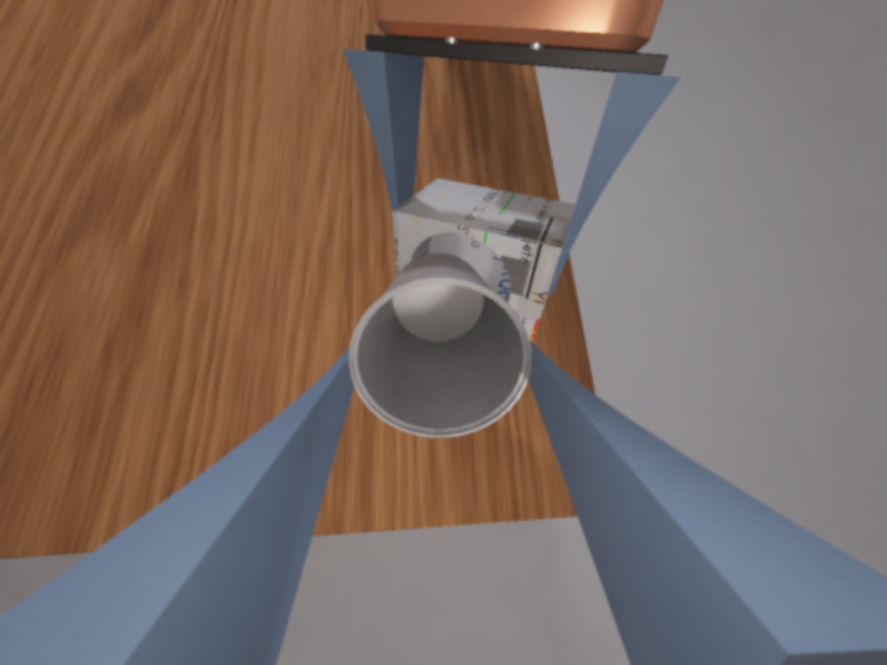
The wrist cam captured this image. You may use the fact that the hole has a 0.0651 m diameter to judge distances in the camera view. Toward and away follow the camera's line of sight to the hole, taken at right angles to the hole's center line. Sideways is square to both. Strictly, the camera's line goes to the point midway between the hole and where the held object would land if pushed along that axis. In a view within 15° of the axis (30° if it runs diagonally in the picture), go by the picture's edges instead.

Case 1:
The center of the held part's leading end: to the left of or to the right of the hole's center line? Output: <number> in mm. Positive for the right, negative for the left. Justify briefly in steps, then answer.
Leading end at (438, 300), hole at (457, 283)
Gap along the axis ≈ 20.6 mm
Pushed straight in, it lands at (451, 282)
Its miss has a component of 5.8 px to the left
Scale that way ≈ 1.65 px/mm
Offset = 5.8 / 1.65 = 3.5 mm
Final answer: -3.5
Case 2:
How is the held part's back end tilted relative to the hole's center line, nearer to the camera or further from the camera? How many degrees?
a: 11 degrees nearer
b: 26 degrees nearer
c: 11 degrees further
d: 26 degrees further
b
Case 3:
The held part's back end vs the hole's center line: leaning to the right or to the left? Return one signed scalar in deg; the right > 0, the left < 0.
+12
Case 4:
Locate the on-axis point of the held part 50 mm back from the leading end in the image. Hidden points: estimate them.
(439, 338)
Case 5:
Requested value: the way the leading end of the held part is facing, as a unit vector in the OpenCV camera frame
[-0.03, -0.42, 0.91]
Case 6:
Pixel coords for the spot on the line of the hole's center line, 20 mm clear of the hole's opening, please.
(445, 301)
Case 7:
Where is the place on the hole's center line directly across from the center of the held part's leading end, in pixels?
(444, 302)
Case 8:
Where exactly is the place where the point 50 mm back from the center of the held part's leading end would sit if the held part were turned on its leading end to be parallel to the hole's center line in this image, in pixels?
(395, 358)
